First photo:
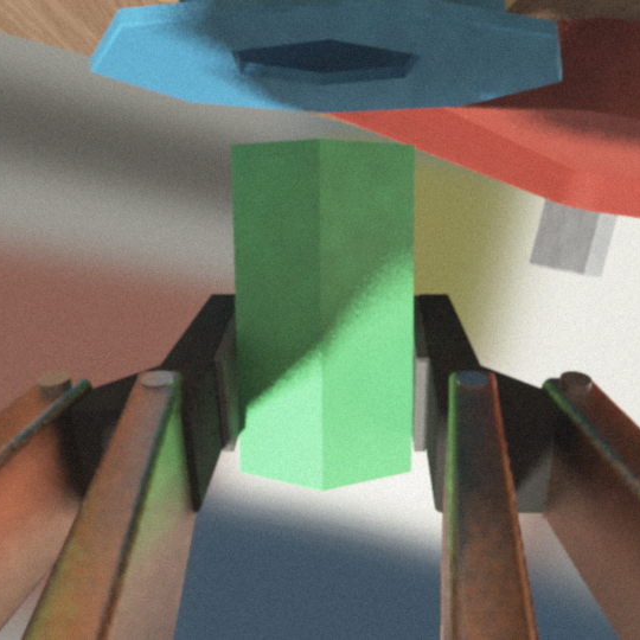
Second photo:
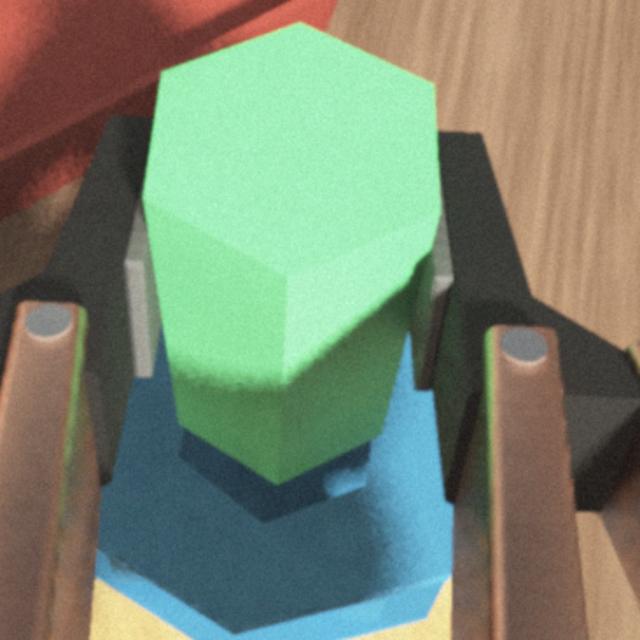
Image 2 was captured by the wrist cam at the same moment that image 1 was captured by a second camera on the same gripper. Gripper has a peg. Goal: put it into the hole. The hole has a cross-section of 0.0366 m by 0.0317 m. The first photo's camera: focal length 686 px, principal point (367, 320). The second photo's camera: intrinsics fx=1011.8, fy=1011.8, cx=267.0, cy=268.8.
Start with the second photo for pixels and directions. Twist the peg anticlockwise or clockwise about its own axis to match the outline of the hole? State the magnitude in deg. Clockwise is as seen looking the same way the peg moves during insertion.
6° clockwise
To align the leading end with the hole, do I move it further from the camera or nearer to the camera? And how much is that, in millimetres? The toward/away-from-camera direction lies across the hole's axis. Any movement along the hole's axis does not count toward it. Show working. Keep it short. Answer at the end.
The second photo: leading end at (282, 376), hole at (279, 420)
The first photo: leading end at (326, 150), hole at (325, 65)
Let g be the gap along the axis, d the offset away from the second photo's camera, and s the offset to the right in the second photo
s ≈ 0.1 mm
In the second photo it looks 7.0 mm out along the axis: 0.41 g + 0.91 d = 7.0
In the first photo it looks 14.6 mm out along the axis: 0.98 g + 0.21 d + 0.01 s = 14.6
Solving: g = 14.7 mm, d = 1.1 mm
Answer: 1.1 mm nearer
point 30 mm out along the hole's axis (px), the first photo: (327, 234)
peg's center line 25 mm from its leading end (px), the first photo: (327, 285)
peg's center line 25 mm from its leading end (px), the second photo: (286, 295)
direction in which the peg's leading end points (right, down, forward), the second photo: [-0.01, 0.54, 0.84]
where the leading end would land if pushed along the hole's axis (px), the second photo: (280, 414)
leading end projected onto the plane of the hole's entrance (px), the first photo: (325, 66)
